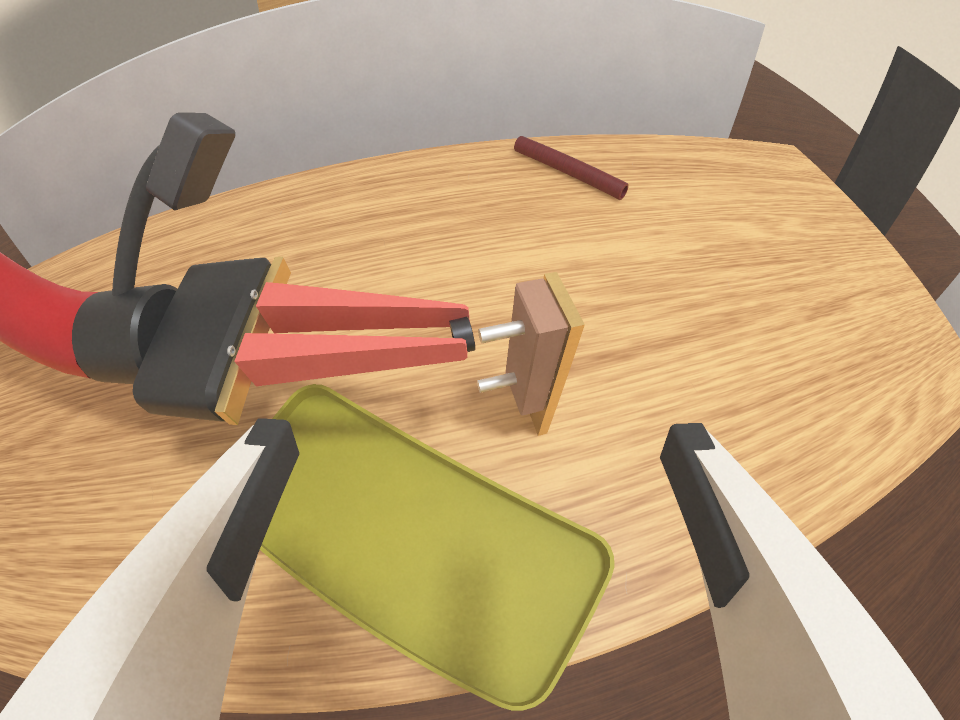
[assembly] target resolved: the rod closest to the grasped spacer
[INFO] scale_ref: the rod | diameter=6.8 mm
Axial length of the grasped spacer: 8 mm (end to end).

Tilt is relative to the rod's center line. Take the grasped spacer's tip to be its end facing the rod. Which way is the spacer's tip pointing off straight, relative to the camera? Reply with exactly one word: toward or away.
toward
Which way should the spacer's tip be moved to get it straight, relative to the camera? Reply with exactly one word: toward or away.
away
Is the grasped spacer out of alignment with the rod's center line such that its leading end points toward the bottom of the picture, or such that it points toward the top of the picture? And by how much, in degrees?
up, 1 degree
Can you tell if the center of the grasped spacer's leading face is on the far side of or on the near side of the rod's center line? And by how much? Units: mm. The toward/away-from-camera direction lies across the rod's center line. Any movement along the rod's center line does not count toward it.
Unclear from this view: somewhere between 7.0 mm to the near side and 4.0 mm to the far side. I'd look again from closer, or from another side.
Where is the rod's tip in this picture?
[480, 336]
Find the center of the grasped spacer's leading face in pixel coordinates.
[471, 333]
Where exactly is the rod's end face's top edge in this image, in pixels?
[478, 328]
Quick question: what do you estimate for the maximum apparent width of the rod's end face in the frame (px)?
15 px
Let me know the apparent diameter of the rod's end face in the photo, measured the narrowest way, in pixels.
3 px
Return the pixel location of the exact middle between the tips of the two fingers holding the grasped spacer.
[467, 332]
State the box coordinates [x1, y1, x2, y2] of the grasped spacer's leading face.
[467, 316, 475, 350]
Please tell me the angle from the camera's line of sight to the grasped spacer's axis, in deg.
85 degrees
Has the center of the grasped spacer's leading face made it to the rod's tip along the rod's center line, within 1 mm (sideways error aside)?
no
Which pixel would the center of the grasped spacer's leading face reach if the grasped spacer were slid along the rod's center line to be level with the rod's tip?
[479, 331]
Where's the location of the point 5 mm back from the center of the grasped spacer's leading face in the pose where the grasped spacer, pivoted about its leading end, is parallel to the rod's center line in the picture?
[460, 335]
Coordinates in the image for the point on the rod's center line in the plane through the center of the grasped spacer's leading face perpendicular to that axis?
[471, 338]
